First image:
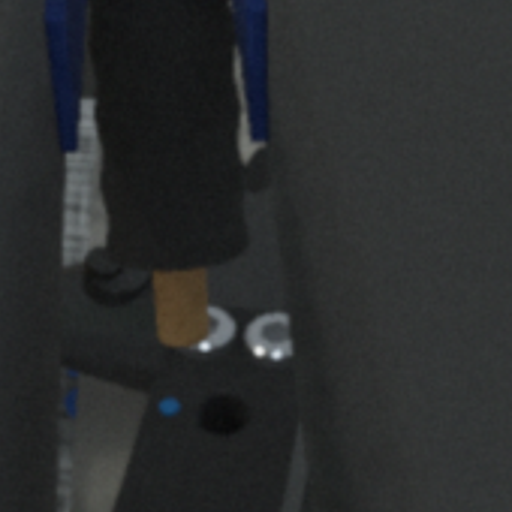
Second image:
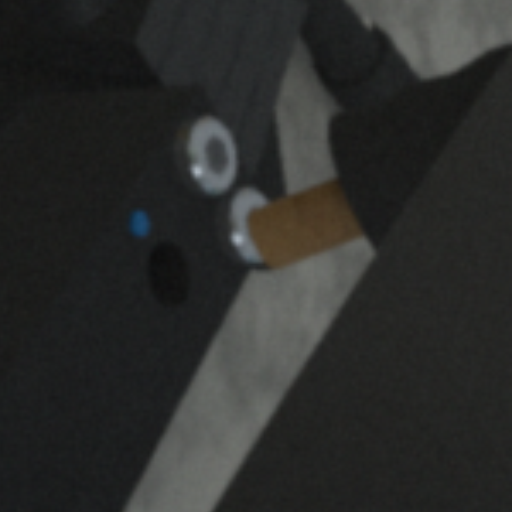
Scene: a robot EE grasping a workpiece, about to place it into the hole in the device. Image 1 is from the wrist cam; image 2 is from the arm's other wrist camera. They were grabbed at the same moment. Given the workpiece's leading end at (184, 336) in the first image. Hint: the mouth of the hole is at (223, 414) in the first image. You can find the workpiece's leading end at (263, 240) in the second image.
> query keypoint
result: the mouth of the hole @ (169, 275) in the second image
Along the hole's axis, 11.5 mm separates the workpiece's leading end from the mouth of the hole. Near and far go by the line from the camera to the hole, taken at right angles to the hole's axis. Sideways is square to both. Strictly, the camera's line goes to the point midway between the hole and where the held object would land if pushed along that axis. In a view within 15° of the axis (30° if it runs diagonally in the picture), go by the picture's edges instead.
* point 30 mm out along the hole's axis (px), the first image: (213, 199)

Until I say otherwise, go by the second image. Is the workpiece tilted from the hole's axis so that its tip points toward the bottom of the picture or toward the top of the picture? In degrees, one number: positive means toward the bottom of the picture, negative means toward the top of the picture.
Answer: +18

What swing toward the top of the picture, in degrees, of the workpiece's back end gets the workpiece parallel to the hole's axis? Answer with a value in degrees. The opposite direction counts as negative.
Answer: -18
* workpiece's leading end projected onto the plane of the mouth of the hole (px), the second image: (149, 243)

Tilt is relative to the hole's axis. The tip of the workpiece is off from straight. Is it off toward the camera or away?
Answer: toward

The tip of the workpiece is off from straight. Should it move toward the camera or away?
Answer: away
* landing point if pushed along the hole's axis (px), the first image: (189, 410)
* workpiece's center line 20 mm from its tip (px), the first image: (170, 147)

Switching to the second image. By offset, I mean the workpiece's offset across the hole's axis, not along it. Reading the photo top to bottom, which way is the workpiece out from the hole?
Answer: Toward the top
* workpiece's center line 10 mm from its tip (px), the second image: (373, 197)

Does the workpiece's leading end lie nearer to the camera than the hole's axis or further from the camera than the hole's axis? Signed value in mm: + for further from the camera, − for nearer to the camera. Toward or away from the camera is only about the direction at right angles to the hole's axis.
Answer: -2.3

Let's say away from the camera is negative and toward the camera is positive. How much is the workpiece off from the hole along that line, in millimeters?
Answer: +2.3 mm
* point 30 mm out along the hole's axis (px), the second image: (492, 262)

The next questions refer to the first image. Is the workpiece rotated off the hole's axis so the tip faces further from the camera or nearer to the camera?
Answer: nearer

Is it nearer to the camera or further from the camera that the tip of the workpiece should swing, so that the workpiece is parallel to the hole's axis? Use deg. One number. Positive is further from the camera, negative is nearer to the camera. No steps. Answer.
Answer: +21
